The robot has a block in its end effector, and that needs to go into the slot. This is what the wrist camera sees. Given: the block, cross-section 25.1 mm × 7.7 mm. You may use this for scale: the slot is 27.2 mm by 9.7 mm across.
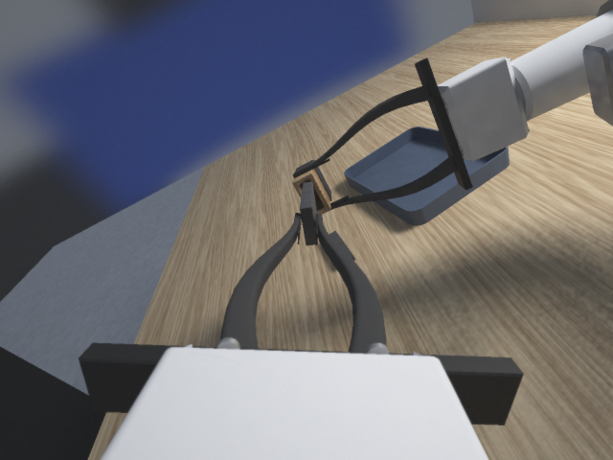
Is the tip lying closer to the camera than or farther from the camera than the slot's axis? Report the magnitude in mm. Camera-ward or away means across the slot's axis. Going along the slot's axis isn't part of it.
1.2 mm closer
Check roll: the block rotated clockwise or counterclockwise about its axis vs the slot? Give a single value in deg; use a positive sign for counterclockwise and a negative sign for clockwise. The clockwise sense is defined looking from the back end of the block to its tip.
-19
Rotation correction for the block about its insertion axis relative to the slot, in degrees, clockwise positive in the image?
-19
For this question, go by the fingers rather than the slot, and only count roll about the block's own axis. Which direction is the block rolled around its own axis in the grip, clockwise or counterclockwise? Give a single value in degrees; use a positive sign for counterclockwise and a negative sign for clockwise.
11
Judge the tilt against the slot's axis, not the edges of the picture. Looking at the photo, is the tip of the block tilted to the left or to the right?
To the left.
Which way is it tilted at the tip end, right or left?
left
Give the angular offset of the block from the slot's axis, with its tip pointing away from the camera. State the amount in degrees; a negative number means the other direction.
1
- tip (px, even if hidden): (310, 197)
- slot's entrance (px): (312, 196)
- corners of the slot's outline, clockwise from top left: (298, 185), (309, 179), (324, 208), (314, 213)
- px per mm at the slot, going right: 1.2
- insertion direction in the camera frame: [0.04, -0.37, 0.93]
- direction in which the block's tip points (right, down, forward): [0.00, -0.35, 0.94]
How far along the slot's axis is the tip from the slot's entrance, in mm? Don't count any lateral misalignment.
Can't tell exactly from this far: probably 0 to 10 mm. A closer look would settle it.
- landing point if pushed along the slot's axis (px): (310, 195)
